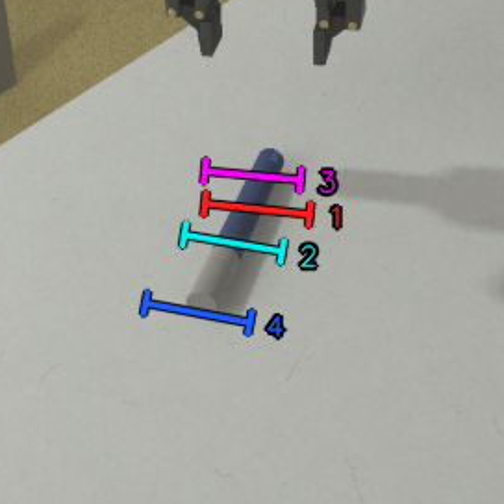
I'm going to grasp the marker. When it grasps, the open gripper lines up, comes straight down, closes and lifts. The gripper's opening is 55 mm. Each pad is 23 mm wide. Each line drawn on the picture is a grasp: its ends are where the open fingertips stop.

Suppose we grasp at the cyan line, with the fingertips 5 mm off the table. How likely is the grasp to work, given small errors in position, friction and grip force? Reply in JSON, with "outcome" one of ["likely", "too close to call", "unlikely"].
{"outcome": "likely"}
